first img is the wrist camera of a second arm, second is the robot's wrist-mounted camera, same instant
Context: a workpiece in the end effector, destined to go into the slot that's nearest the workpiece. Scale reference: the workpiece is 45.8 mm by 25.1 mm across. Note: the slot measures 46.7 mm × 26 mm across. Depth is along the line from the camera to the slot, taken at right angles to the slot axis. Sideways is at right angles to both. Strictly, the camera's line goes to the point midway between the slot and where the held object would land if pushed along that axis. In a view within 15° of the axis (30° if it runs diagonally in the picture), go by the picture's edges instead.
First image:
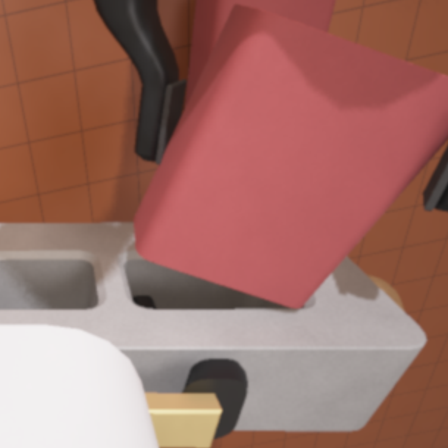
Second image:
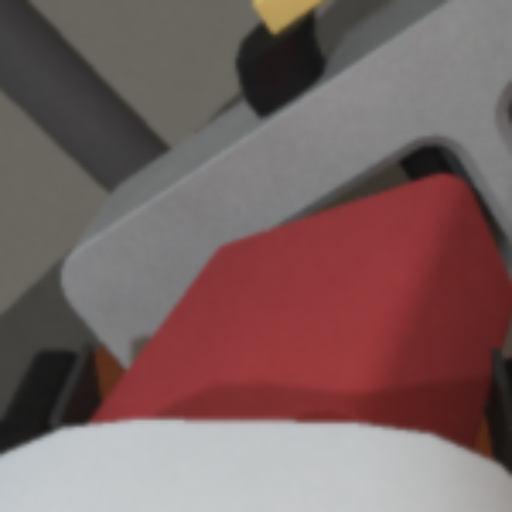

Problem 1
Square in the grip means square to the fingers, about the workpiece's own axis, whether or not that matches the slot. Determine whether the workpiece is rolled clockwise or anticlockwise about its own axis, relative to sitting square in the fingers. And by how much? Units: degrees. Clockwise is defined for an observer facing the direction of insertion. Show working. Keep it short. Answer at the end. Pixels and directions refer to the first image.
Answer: Across its leading end, its midline runs from (134, 233) to (290, 285)
Square in the fingers, that would run from (141, 219) to (294, 305)
So it's rolled about 27° anticlockwise
Answer: Anticlockwise, 27°
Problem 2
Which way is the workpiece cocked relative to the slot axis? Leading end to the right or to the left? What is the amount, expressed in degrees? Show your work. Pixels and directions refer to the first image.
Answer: Leading end at (213, 259)
50 mm back along its center line: (342, 58)
If it were straight, that would be at (272, 47)
The difference has a component of 73.9 px to the right
At about 5.58 px/mm, that's 73.9 / 5.58 = 13.2 mm
Its rear end leans asin(13.2 / 50) = 15° that way, so its leading end points to the left
Answer: Left, 15°
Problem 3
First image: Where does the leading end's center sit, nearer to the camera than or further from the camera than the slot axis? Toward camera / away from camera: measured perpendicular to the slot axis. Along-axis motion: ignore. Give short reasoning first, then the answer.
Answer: The first image: leading end at (213, 259), slot at (210, 276)
The second image: leading end at (358, 279), slot at (360, 277)
Let g be the gap along the axis, d the offset away from the first image's camera, and s the offset to the right in the first image
s ≈ -0.4 mm
In the first image it looks 4.7 mm out along the axis: 0.85 g + 0.53 d = 4.7
In the second image it looks 0.3 mm out along the axis: 0.42 g + 0.89 d + 0.19 s = 0.3
Solving: g = 7.5 mm, d = -3.1 mm
Answer: Nearer
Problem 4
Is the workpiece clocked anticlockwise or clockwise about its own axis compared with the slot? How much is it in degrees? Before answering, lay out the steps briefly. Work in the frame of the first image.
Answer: Across its leading end, its midline runs from (134, 233) to (290, 285)
Matched to the slot, that would run from (135, 239) to (286, 278)
So it's rolled about 8° clockwise
Answer: Clockwise, 8°
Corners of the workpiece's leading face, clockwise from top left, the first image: (132, 213), (277, 261), (306, 312), (135, 257)
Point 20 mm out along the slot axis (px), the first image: (228, 213)
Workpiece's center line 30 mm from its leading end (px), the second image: (296, 398)
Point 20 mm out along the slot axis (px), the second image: (356, 334)
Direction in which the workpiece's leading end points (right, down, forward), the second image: [0.31, -0.61, 0.73]
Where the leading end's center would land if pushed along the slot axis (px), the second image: (359, 259)
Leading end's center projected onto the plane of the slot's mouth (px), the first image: (206, 282)
